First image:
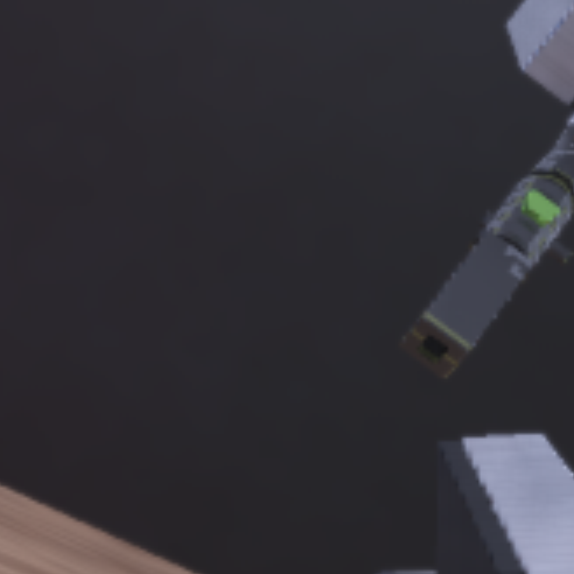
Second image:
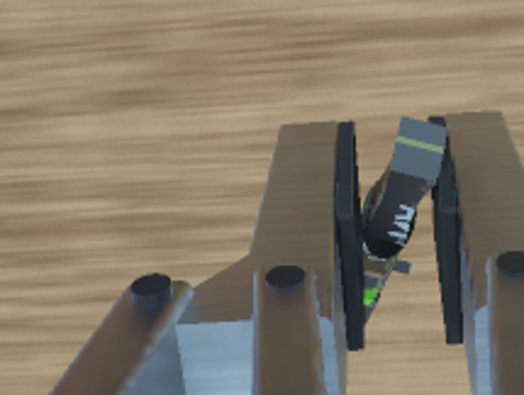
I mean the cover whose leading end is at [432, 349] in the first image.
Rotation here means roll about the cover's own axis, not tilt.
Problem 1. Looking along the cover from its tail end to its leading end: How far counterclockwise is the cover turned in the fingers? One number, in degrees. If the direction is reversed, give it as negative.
-15

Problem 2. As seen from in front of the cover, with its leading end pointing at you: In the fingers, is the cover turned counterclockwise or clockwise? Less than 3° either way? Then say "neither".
Counterclockwise
